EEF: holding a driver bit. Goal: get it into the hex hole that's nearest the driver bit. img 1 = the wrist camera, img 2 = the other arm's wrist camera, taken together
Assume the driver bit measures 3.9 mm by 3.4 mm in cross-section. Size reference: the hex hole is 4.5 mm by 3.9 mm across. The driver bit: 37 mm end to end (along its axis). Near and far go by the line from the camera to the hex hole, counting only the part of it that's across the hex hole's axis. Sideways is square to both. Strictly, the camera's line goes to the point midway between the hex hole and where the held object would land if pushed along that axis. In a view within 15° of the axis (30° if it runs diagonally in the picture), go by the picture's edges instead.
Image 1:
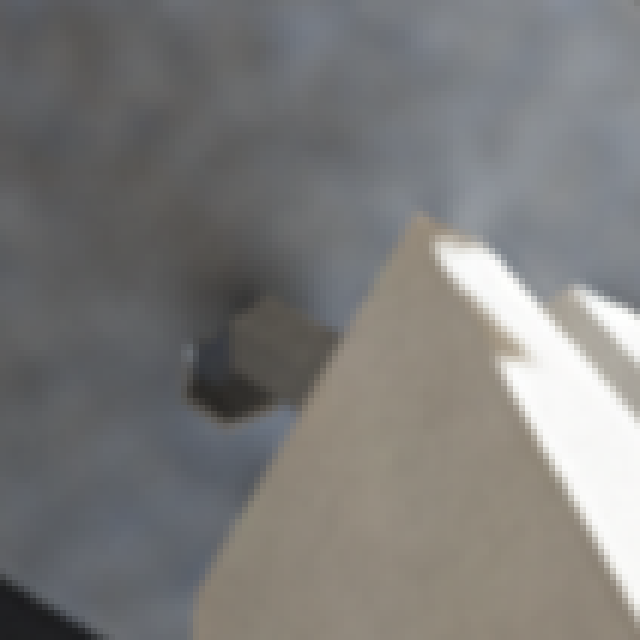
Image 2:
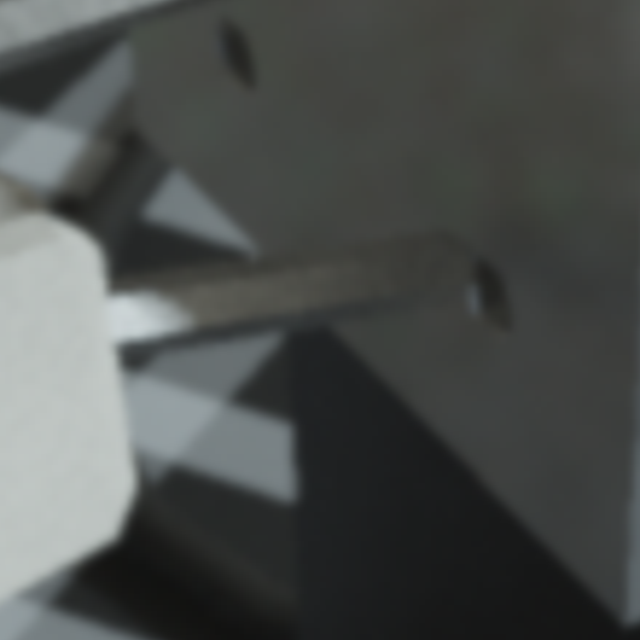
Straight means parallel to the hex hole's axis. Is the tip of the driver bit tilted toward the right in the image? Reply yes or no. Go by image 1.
no

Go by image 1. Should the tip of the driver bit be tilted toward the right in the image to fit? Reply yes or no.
yes

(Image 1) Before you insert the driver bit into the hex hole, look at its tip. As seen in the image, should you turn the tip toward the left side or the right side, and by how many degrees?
The right side, 10 degrees

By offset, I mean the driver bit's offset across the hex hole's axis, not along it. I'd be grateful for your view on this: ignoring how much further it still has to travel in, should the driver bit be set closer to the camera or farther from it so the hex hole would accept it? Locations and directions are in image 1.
farther

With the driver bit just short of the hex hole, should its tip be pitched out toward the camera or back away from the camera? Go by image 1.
Out toward the camera

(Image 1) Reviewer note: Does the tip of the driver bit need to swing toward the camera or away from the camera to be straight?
The tip needs to swing 8° toward the camera.

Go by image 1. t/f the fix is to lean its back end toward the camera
false

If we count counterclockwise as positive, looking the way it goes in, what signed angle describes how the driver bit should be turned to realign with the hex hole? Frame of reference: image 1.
-7°

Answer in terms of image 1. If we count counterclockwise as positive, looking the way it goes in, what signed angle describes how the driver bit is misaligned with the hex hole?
7°

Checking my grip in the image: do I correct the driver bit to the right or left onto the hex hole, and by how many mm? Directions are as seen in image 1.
Left, 1.8 mm

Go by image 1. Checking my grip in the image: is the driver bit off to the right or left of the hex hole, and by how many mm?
Right, 1.8 mm

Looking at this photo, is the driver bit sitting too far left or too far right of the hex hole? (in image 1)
It's sitting too far right.
